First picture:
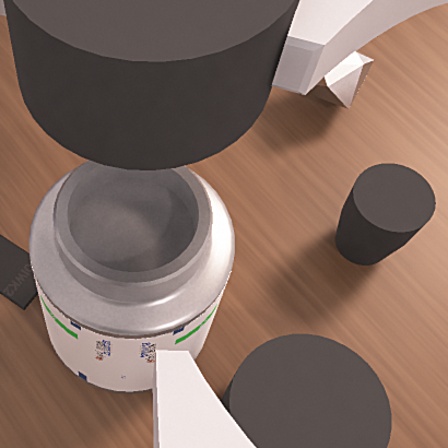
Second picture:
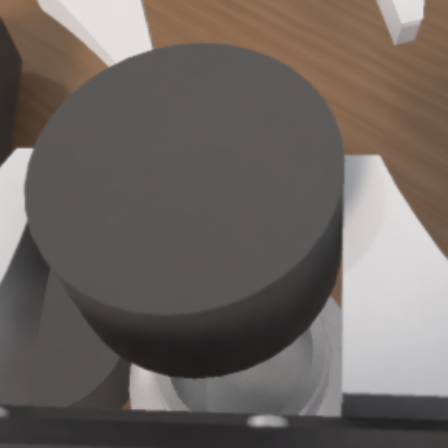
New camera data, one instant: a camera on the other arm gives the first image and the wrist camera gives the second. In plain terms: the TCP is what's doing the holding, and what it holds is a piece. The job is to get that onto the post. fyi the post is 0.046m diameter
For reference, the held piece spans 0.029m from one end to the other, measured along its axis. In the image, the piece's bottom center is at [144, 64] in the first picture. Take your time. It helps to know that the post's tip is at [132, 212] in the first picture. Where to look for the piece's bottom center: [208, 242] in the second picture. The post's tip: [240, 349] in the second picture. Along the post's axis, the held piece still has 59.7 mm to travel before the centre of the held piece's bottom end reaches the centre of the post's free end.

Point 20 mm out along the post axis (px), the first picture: [134, 173]
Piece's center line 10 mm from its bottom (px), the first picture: [146, 27]
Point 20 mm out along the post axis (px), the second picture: [232, 319]
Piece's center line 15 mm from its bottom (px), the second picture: [197, 204]
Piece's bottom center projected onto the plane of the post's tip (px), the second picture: [237, 349]
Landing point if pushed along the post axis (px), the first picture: [135, 212]

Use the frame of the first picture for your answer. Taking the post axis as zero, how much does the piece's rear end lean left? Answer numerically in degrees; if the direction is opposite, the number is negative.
-0.1

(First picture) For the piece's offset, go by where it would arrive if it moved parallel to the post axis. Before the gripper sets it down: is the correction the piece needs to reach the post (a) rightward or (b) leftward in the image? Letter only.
b

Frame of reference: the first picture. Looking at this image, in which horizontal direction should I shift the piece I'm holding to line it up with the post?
To the left.
